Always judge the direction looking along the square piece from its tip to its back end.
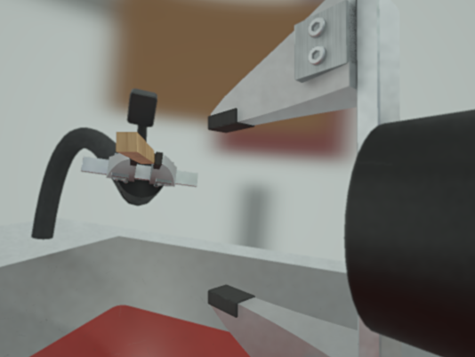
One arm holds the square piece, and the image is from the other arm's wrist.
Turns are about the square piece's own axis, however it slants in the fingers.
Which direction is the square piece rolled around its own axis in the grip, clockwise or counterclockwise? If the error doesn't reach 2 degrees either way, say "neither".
Counterclockwise
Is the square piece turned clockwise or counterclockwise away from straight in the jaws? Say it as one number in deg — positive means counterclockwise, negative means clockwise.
9
